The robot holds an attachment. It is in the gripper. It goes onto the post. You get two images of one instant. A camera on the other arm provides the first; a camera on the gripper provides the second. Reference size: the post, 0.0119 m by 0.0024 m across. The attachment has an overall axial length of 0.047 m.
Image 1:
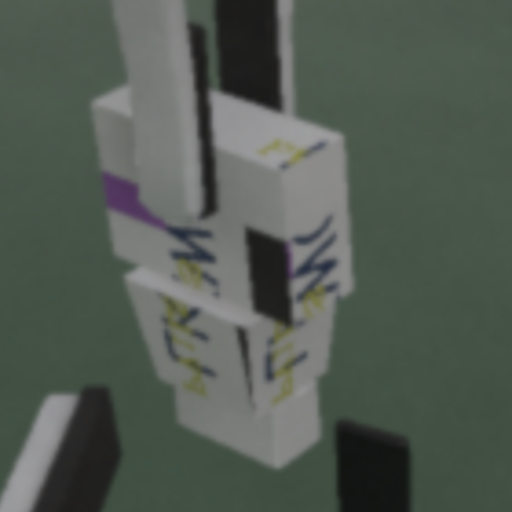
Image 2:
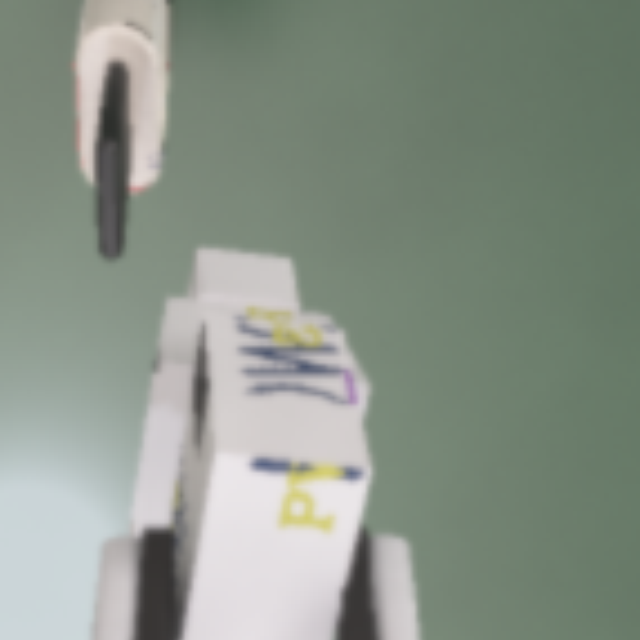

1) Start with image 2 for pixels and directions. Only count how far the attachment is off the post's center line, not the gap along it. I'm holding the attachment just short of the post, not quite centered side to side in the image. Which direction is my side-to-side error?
Rightward.
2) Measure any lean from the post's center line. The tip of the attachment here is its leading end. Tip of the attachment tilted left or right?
Left
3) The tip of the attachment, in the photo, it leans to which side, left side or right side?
left
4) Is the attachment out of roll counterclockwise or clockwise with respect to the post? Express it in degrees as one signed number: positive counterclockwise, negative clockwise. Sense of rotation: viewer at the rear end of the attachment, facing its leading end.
-9.3
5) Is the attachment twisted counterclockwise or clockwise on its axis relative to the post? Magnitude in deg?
Clockwise, 9.3 deg
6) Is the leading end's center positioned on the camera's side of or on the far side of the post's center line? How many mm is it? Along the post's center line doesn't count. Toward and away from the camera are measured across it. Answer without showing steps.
Far side, 12.3 mm
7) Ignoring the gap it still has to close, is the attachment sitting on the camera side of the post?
No
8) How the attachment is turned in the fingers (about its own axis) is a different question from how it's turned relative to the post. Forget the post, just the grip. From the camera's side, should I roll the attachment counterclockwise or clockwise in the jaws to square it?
counterclockwise
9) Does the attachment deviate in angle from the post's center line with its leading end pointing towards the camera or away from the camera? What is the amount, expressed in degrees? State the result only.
Away, 0.2 deg
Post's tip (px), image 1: (372,429)
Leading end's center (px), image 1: (249,431)
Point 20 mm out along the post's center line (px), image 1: (368,305)
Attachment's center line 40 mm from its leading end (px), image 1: (221,171)
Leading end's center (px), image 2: (228,340)
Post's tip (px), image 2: (108,204)
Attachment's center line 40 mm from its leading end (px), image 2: (253,578)
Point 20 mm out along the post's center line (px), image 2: (97,303)
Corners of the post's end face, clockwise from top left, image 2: (99,150), (112,150), (117,256), (104,256)
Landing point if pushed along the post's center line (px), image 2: (228,330)
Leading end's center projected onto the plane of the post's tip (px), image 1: (250,443)
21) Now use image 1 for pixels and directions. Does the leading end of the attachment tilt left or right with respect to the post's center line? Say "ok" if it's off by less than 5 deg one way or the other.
ok
